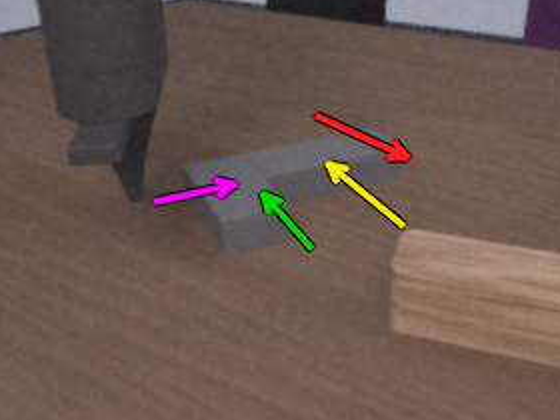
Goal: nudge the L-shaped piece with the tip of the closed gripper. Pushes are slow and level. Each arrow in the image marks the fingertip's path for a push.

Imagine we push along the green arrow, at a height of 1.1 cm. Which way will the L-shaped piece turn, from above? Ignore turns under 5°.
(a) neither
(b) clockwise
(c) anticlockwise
b
